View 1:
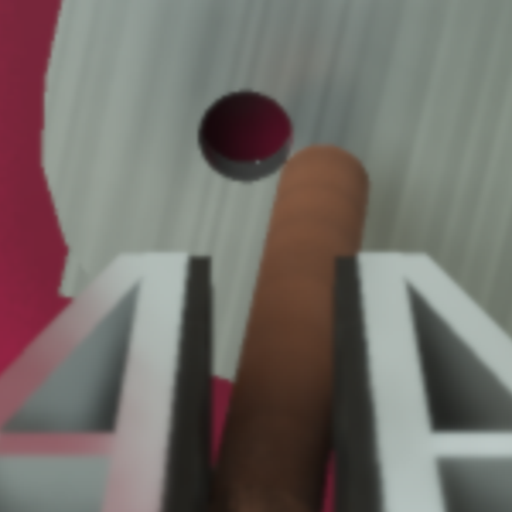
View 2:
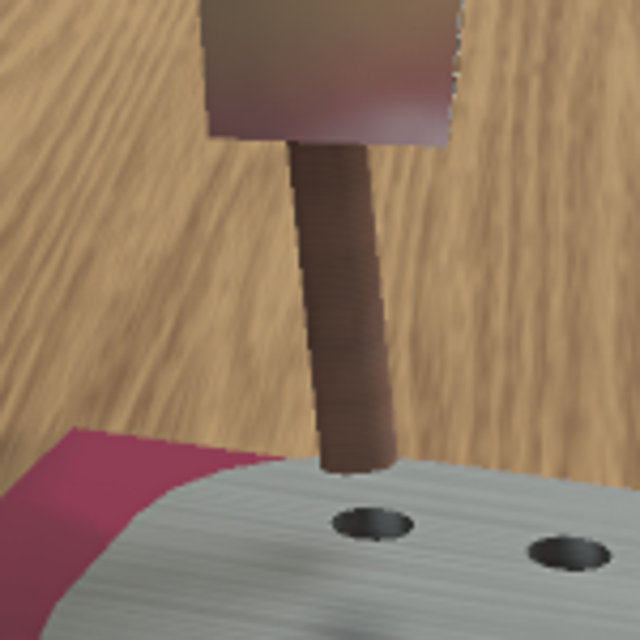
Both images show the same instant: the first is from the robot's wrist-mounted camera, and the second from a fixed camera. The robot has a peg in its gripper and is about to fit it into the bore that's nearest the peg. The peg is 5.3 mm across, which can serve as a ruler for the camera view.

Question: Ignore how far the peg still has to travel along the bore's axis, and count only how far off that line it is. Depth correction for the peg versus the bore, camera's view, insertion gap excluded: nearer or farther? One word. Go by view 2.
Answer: farther
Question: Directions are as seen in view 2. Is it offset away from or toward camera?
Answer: Toward
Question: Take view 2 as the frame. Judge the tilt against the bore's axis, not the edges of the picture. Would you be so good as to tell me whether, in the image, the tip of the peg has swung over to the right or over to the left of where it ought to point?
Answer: It has swung 7.8° over to the right.
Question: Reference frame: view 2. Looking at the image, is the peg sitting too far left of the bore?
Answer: Yes
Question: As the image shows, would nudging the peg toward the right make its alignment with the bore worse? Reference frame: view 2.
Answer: No
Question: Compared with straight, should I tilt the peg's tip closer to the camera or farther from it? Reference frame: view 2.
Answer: Farther from the camera.
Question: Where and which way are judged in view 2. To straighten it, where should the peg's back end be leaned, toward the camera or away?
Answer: It should be leaned toward the camera.
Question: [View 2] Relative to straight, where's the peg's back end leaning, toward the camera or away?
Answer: It's leaning away from the camera.
